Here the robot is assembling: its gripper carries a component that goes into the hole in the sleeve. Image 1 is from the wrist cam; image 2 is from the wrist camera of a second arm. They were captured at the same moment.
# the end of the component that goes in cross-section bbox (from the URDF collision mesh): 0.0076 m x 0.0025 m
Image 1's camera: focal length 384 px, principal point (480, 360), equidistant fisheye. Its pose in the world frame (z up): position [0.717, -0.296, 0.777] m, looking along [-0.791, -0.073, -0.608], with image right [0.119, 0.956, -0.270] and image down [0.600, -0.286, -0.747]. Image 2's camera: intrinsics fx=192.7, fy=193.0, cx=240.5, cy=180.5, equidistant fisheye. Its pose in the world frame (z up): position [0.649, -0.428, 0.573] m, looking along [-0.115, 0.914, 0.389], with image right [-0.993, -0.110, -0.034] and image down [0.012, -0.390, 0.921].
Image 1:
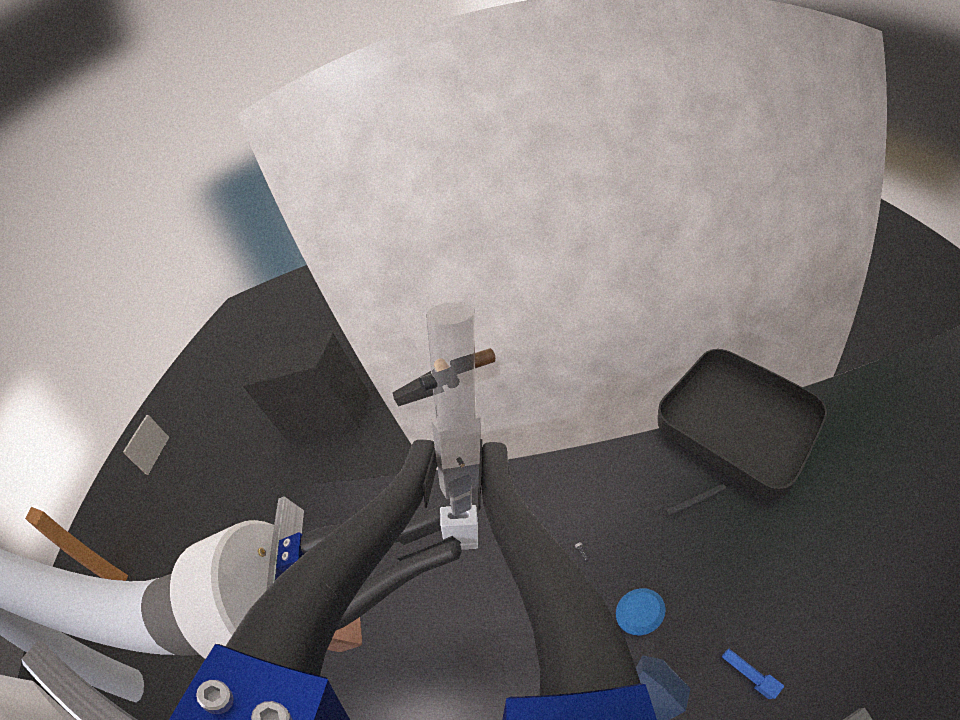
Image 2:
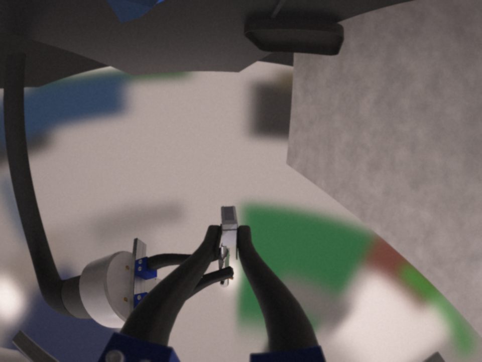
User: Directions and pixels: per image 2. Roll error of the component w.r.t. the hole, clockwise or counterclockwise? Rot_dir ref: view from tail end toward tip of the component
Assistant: Counterclockwise
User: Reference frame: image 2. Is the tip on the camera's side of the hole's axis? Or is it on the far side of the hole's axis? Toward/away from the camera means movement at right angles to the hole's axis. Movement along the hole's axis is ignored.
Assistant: Far side
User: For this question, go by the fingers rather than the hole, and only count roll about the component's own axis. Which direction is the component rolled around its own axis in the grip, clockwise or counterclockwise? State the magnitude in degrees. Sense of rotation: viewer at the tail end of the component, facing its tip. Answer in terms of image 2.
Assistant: Counterclockwise, 30 degrees
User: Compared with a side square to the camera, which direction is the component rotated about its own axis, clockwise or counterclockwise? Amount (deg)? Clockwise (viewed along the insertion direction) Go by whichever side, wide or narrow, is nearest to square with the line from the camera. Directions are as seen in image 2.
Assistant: Counterclockwise, 19 degrees
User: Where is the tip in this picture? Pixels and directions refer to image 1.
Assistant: (461, 510)
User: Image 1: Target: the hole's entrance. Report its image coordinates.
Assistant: (458, 515)
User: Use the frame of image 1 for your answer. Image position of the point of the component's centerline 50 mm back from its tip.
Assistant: (455, 409)
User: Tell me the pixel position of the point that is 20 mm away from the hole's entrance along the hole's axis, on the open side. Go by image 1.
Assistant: (456, 485)
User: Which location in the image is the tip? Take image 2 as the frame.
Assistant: (223, 242)
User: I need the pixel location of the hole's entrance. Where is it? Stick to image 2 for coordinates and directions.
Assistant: (228, 237)
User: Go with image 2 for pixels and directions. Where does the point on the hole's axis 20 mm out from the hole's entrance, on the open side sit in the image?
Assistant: (228, 252)
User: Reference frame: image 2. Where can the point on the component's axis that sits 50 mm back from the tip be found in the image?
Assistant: (224, 272)
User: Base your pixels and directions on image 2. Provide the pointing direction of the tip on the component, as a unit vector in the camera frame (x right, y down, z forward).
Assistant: [0.06, -0.78, -0.62]
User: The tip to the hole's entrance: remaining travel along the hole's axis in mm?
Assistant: 8 mm
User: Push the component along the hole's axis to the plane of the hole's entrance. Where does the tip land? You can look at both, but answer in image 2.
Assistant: (223, 235)
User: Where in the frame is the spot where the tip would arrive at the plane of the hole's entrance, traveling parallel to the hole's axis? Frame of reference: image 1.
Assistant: (462, 521)
